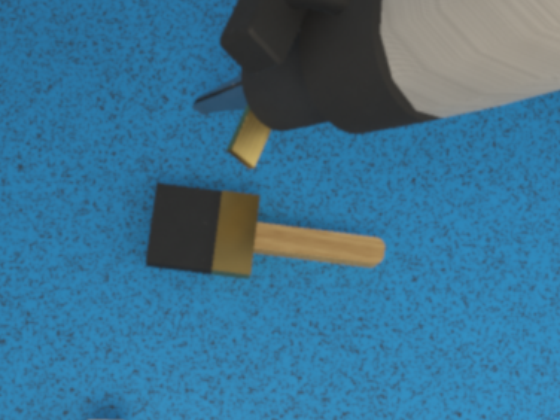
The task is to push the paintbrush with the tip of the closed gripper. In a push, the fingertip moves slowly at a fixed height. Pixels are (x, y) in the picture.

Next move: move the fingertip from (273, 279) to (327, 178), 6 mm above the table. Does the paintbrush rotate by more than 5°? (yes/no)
yes

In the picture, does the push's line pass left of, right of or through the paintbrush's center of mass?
Right of it

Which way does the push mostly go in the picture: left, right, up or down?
up
